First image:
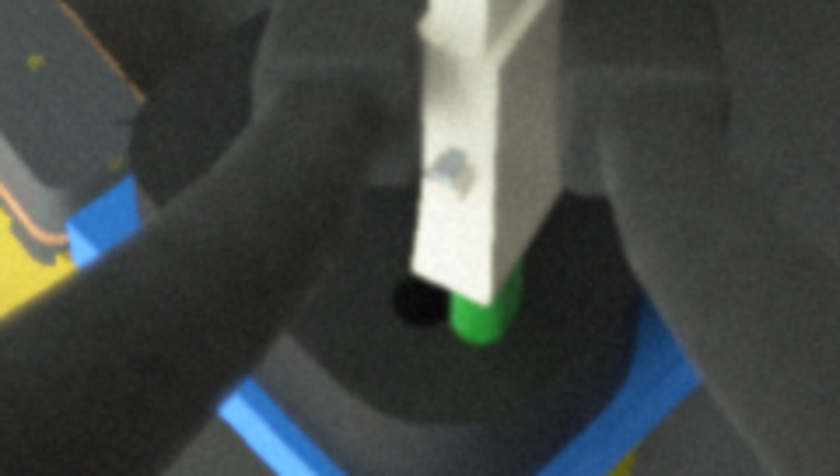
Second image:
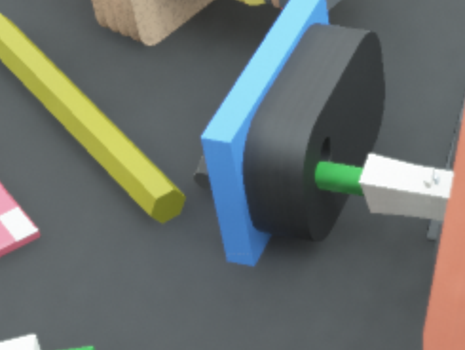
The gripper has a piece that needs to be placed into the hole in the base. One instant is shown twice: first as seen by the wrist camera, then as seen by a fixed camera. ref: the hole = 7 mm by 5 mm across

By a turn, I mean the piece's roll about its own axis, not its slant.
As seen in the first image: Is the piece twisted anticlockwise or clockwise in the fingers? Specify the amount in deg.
clockwise, 26°
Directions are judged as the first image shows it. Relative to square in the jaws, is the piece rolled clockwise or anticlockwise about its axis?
clockwise
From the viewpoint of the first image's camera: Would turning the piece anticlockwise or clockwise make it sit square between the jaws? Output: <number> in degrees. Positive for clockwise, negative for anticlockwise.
-26
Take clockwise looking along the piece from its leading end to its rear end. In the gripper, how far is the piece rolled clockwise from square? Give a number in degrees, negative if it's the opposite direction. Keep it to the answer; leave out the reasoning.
-26
